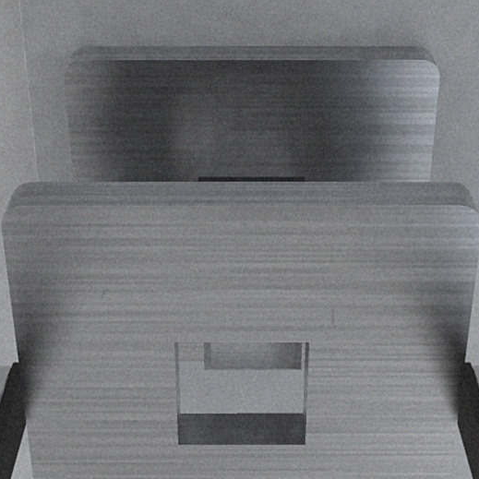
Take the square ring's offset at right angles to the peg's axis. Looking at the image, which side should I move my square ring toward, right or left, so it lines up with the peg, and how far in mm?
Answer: Right, 1 mm
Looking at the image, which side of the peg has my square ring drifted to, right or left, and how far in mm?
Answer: Left, 1 mm
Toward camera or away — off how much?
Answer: 2 mm away from the camera.
